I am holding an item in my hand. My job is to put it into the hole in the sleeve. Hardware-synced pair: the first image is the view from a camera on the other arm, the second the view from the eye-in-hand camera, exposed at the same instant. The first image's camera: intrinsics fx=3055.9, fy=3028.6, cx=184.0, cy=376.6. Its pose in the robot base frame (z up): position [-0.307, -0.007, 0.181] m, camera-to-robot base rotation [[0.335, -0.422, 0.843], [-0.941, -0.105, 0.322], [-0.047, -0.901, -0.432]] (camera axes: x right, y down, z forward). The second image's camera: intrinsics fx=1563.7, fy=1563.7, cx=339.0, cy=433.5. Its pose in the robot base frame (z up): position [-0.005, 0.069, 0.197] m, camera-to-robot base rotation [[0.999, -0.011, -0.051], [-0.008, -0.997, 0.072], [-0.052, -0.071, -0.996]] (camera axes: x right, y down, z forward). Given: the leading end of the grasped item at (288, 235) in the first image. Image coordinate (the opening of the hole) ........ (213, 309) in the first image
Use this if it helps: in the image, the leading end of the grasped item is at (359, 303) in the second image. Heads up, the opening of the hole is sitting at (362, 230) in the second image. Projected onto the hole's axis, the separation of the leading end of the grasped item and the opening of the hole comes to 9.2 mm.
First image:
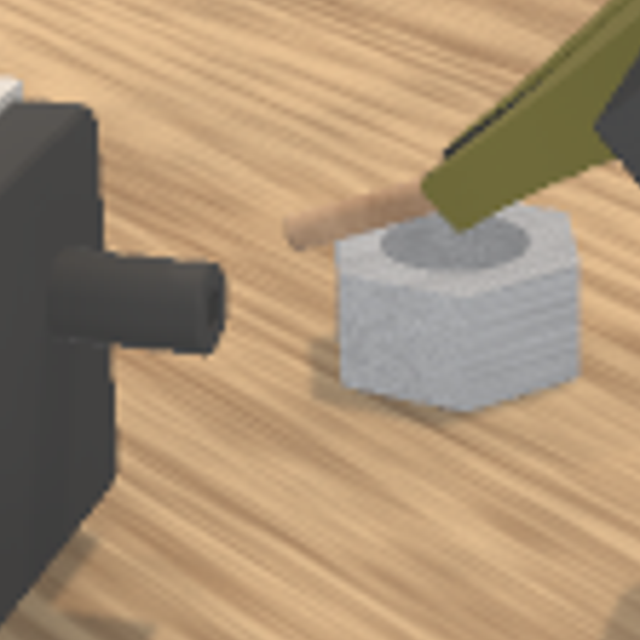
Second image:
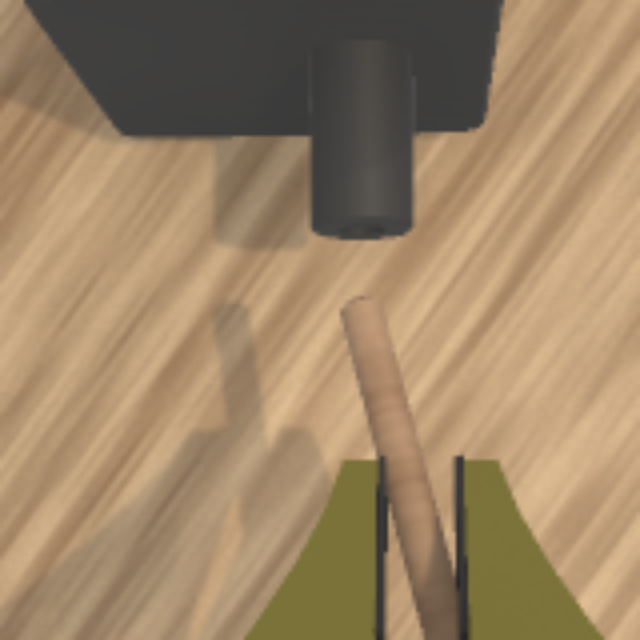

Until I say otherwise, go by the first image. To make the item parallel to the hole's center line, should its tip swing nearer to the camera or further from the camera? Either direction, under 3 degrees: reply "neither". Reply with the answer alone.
further
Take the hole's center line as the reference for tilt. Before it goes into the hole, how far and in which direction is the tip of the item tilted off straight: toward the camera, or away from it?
5° toward the camera
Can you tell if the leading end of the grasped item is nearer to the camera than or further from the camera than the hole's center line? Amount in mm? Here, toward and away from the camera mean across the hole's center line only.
nearer, 4.2 mm
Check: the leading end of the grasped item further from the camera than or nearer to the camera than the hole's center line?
nearer
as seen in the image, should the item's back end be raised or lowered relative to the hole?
it should be lowered.
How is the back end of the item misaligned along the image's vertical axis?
Tilted up
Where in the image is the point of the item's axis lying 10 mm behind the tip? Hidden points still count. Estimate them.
(373, 210)
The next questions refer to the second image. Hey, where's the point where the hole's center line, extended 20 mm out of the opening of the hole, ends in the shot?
(363, 423)
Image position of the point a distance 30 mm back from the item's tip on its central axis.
(436, 596)
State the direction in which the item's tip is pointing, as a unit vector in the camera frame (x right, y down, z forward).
[-0.22, -0.90, 0.37]
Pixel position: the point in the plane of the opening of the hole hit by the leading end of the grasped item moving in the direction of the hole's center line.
(358, 209)
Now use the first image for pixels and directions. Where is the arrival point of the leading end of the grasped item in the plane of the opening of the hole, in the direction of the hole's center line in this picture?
(210, 228)
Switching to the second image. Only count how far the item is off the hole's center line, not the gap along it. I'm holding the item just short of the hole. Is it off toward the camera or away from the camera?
It's off toward the camera.
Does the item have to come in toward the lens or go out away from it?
out
